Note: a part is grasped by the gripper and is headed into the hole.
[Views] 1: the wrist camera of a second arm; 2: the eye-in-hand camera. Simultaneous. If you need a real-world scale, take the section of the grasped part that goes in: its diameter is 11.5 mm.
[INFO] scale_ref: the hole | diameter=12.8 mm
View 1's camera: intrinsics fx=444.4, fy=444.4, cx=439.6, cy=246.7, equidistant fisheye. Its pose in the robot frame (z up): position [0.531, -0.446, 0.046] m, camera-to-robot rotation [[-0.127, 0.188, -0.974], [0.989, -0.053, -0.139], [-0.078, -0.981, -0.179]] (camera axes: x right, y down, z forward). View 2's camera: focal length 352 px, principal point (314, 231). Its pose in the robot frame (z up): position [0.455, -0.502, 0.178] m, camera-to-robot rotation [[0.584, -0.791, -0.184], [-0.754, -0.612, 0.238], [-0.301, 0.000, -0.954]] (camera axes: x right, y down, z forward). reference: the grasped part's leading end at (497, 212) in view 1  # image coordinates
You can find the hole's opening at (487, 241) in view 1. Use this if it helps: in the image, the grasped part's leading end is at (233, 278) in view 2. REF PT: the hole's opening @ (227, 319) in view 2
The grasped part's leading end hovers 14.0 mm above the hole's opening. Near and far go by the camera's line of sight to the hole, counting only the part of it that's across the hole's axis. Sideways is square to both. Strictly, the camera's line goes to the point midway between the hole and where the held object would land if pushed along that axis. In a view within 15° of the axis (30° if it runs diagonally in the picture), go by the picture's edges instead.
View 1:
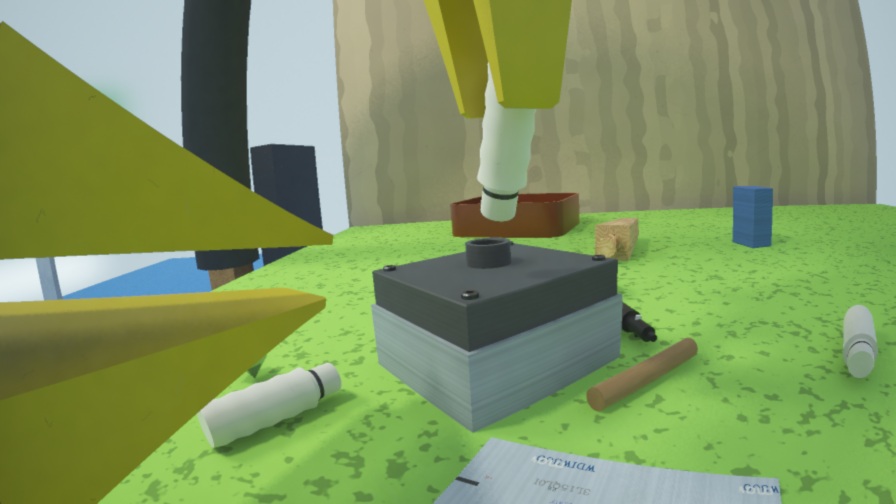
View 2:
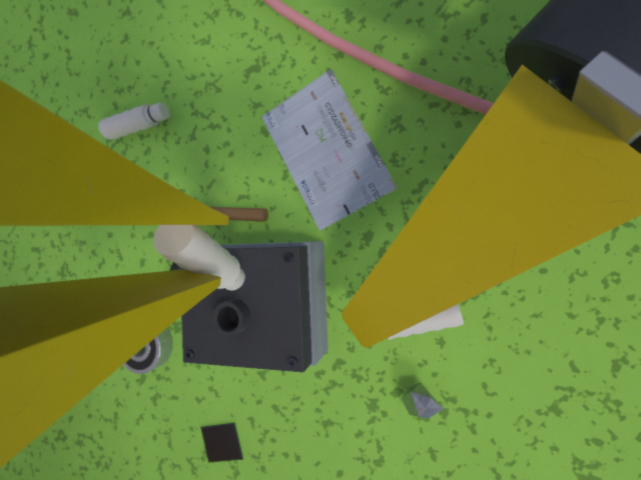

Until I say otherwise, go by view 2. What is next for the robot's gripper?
Tilt the part's back end 20 deg toward the bottom of the picture and 14 deg further from the camera, pivoting on its tip. Shift the part 18 mm toward the bottom of the picture and 19 mm further from the camera. Then guide it straight in.
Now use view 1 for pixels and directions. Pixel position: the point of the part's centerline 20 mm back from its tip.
(504, 157)
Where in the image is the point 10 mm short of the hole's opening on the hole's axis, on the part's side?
(486, 216)
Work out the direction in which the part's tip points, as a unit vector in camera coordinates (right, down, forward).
[-0.05, 0.83, 0.55]
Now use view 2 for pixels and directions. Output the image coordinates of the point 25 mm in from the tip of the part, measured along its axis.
(210, 261)
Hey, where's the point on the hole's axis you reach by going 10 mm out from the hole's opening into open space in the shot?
(216, 323)
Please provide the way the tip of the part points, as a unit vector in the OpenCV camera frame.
[0.19, 0.40, 0.90]
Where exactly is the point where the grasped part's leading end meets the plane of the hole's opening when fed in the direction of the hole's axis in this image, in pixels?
(247, 275)
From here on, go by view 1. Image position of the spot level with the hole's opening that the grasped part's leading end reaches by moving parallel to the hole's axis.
(500, 254)
